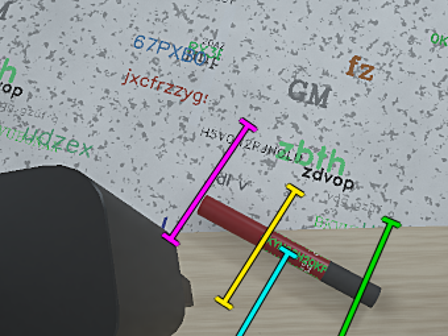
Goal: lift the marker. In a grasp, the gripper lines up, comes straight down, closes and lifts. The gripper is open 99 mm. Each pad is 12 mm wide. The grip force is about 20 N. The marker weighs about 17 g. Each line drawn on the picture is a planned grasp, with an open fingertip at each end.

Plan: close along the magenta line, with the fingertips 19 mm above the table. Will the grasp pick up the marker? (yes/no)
no
